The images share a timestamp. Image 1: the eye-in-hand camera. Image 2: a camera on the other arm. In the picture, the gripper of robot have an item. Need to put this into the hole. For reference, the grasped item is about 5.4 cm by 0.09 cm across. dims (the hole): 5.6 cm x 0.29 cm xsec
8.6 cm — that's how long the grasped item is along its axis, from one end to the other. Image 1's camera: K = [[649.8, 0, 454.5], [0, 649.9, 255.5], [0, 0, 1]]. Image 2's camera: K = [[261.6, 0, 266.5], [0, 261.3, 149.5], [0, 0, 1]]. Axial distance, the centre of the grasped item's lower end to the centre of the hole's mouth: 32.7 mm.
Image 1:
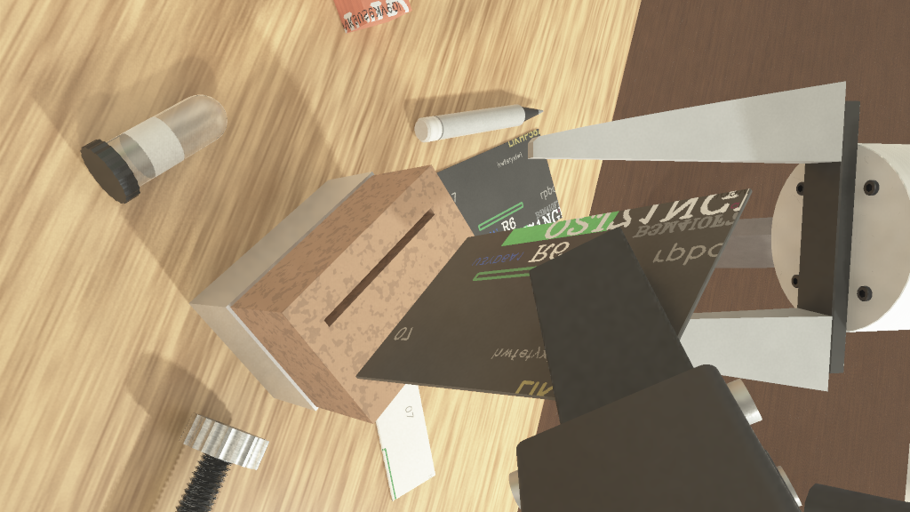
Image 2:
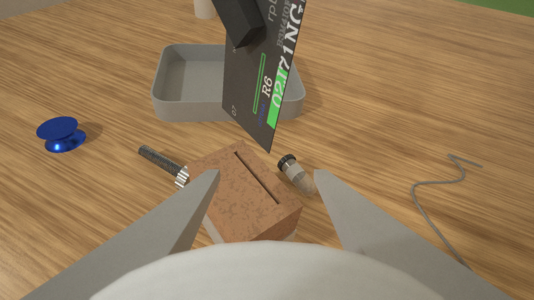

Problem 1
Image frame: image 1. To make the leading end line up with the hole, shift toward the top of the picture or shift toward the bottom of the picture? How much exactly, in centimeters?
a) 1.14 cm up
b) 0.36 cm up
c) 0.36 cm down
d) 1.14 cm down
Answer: a
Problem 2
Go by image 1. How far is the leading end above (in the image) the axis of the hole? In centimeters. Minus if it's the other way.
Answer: -1.14
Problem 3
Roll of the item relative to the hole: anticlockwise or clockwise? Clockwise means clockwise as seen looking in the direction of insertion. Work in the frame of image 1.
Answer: Anticlockwise
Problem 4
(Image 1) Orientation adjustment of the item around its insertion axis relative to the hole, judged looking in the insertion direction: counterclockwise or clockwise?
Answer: clockwise
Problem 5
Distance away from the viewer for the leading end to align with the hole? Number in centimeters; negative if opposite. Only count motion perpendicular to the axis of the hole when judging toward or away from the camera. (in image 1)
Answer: 1.23
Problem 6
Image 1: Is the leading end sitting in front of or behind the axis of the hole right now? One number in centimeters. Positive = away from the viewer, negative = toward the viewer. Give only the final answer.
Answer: -1.23
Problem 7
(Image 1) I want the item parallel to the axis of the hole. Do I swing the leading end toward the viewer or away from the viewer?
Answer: Toward
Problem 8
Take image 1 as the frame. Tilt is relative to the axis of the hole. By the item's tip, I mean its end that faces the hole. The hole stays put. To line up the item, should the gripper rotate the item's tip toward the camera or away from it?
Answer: Rotate the tip 3° toward the camera.
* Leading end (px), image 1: (416, 302)
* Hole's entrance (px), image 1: (383, 263)
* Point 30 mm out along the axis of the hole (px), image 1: (444, 262)
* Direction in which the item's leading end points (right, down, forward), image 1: [-0.63, 0.09, 0.77]
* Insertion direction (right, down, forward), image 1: [-0.67, 0.02, 0.74]
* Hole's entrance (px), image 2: (255, 175)
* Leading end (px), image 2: (243, 129)
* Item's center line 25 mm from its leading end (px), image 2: (248, 97)
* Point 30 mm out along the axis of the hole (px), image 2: (258, 147)
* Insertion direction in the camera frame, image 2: [-0.09, 0.69, 0.72]
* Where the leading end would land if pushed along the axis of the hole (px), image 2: (242, 161)
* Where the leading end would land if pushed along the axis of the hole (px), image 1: (350, 298)
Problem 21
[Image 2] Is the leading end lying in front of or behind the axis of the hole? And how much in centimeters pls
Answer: 1.34 cm behind
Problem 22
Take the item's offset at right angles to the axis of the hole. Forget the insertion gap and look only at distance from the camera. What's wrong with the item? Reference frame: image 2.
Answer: Too far from the camera.
